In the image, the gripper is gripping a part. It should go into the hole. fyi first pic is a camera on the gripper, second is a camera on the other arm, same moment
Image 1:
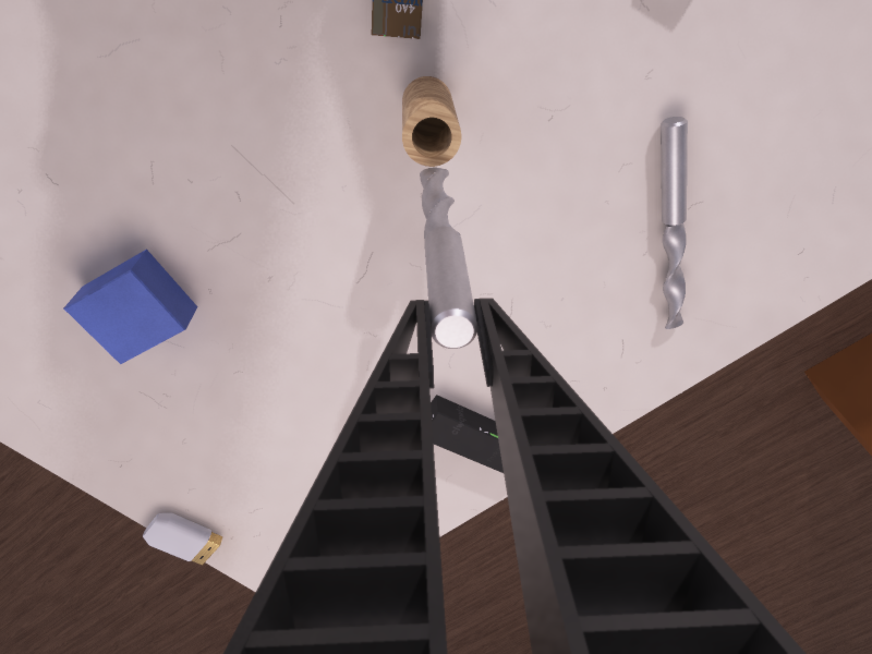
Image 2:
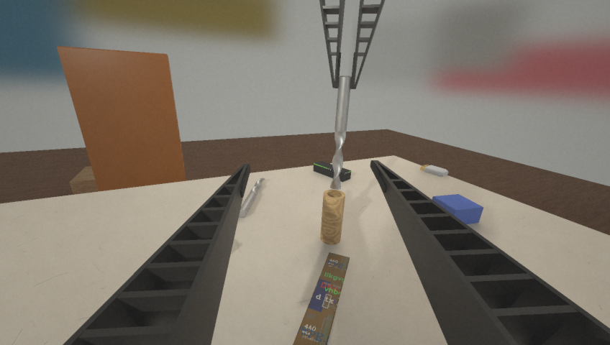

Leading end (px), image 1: (434, 173)
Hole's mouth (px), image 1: (431, 137)
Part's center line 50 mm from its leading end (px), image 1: (442, 234)
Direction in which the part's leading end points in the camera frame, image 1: [-0.04, -0.54, 0.84]
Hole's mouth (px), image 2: (334, 194)
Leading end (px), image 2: (335, 188)
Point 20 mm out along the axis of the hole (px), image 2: (336, 173)
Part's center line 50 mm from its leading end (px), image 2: (339, 136)
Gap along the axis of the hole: 0 mm
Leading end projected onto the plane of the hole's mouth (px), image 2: (335, 188)
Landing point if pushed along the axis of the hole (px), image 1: (434, 173)

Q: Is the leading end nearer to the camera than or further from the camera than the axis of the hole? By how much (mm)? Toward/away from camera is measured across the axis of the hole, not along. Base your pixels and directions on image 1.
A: Further, 12 mm

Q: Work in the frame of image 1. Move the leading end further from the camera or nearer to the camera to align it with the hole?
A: Nearer
